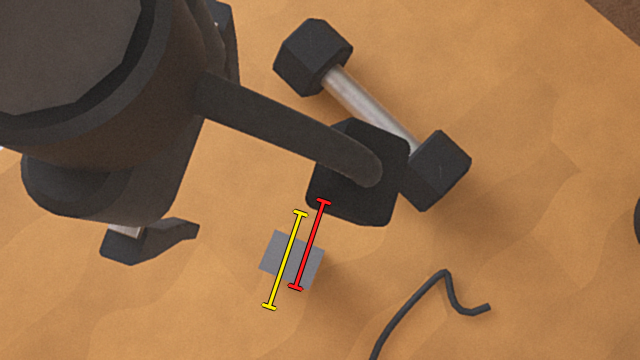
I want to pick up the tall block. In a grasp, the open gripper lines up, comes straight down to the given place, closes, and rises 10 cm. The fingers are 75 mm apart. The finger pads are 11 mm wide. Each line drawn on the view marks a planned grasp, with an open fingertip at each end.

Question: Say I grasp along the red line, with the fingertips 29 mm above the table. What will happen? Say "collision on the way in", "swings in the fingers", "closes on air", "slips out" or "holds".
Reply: holds
